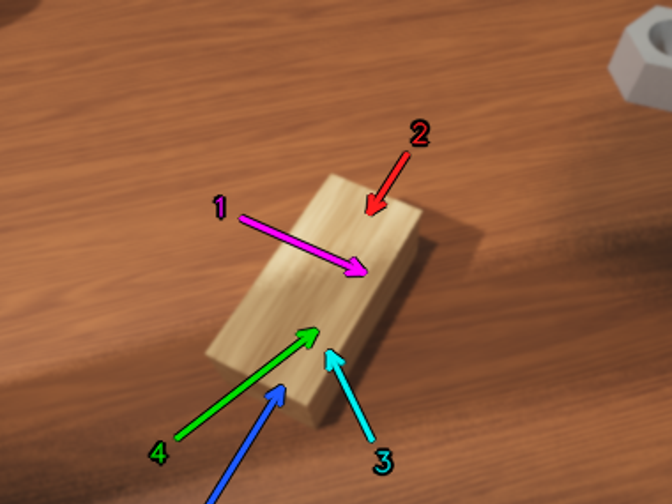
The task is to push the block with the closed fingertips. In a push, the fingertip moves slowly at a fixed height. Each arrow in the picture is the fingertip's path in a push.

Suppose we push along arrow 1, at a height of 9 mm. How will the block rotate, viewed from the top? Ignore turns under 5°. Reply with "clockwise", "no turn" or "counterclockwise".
clockwise
